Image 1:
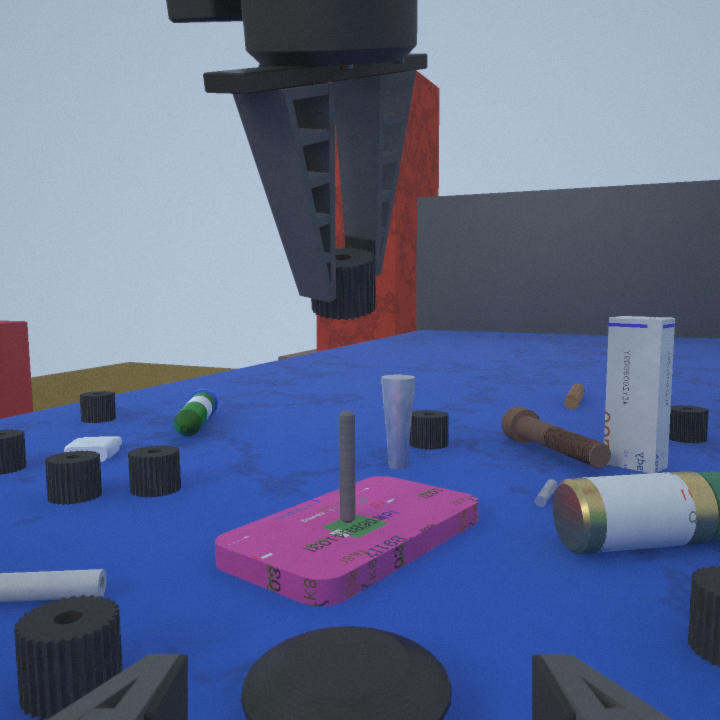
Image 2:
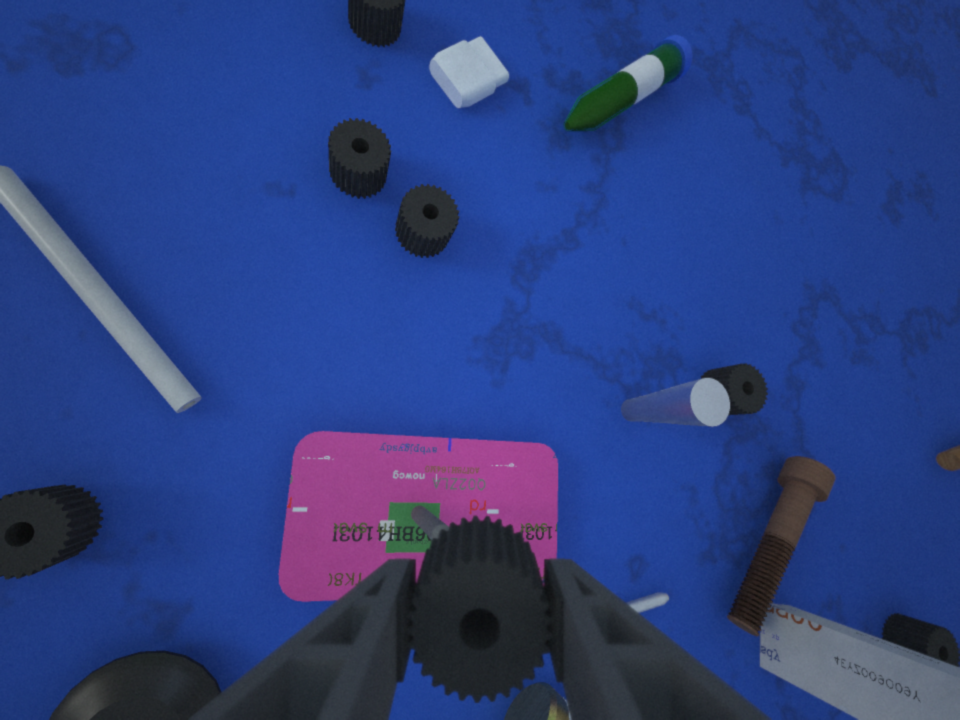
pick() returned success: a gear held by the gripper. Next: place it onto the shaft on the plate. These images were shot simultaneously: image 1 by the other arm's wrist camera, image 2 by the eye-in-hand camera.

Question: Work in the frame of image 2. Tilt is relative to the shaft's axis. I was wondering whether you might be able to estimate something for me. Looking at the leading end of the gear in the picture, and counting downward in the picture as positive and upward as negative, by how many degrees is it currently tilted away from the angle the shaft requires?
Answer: -10°
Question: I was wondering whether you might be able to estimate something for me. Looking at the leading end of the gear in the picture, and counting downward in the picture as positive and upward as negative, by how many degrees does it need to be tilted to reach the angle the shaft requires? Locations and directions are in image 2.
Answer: +10°
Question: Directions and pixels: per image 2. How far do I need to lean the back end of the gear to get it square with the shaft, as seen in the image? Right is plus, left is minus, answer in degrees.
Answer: 17°
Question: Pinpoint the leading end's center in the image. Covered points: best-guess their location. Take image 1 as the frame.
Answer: [344, 307]
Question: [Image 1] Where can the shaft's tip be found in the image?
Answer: [346, 411]
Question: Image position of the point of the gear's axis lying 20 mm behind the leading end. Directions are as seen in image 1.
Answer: [342, 263]
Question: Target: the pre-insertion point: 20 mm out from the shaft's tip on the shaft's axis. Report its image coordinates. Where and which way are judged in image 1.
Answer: [346, 366]
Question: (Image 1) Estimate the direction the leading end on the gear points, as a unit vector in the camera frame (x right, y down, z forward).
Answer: [0.03, 0.89, 0.45]
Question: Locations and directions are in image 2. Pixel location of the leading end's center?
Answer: [479, 573]
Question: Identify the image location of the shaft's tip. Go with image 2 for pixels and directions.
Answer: [443, 536]
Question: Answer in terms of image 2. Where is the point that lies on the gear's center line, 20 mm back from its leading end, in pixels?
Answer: [479, 621]
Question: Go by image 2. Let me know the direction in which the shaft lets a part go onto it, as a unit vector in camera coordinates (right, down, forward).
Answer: [-0.29, 0.17, 0.94]
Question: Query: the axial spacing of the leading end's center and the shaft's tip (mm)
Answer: 45.9 mm
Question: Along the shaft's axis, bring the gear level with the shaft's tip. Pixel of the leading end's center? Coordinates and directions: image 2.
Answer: [439, 535]
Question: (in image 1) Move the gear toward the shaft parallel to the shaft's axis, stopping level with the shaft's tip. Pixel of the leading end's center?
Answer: [344, 411]
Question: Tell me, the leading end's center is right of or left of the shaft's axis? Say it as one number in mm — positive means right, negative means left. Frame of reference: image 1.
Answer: -0.8
